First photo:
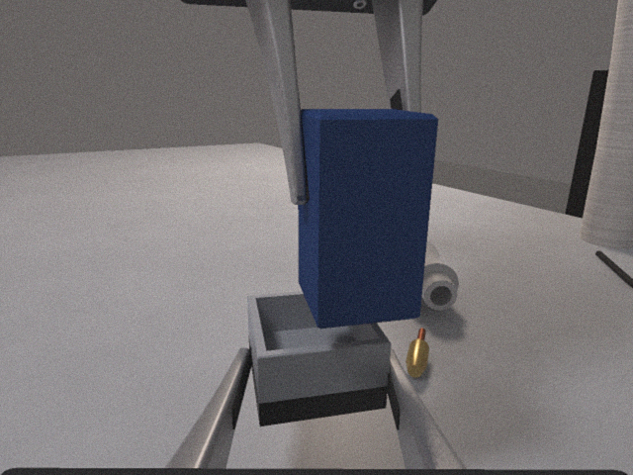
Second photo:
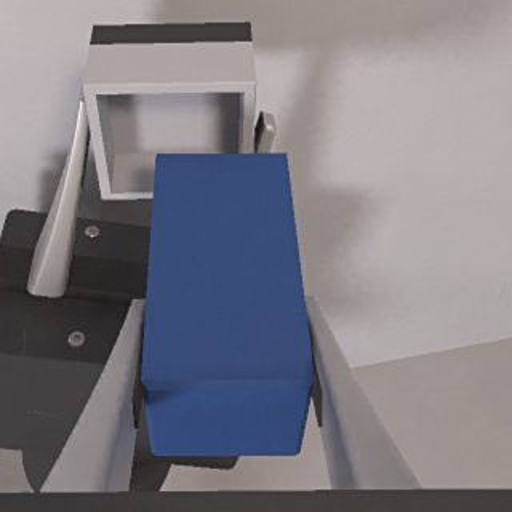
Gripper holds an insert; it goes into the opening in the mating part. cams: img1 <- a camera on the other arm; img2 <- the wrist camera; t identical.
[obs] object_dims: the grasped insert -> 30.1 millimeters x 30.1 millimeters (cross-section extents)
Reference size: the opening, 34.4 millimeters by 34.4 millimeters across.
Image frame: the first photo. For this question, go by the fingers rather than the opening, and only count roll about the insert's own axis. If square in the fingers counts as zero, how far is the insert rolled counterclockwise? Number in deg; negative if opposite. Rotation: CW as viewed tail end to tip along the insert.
-1
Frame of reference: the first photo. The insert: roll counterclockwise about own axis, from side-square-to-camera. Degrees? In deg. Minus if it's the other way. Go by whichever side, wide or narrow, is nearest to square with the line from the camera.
18
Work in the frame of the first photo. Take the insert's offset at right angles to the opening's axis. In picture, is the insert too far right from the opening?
Yes
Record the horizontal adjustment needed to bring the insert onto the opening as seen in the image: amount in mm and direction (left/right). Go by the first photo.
13 mm left
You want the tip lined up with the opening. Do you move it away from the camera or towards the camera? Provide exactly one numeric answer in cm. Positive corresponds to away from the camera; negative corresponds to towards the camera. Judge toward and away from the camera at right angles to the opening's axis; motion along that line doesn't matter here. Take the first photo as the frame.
0.5
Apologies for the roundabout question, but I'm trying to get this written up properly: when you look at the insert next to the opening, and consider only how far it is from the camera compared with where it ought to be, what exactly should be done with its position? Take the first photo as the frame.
Move it farther from the camera
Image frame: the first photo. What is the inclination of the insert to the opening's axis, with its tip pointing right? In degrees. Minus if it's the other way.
0
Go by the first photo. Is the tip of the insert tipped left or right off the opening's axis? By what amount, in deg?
0 degrees
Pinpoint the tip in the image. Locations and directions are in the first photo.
[354, 301]
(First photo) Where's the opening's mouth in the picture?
[312, 316]
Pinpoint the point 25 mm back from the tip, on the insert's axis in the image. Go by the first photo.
[357, 225]
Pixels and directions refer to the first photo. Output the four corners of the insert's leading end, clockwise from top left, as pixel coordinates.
[302, 286], [380, 280], [414, 318], [320, 328]
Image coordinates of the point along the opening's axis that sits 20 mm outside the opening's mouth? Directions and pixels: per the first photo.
[313, 260]
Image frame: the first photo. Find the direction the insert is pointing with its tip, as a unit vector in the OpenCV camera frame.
[-0.01, 0.95, 0.32]
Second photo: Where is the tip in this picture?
[220, 193]
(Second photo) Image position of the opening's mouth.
[173, 146]
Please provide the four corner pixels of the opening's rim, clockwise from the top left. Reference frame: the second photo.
[95, 94], [244, 91], [241, 191], [110, 193]
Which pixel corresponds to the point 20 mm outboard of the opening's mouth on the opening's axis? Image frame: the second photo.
[171, 208]
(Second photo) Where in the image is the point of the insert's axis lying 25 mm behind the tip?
[222, 278]
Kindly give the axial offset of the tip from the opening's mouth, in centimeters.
0.8
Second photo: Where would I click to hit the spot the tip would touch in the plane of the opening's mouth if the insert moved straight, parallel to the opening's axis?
[219, 168]
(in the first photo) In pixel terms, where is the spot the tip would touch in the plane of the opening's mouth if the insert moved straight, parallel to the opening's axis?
[353, 325]
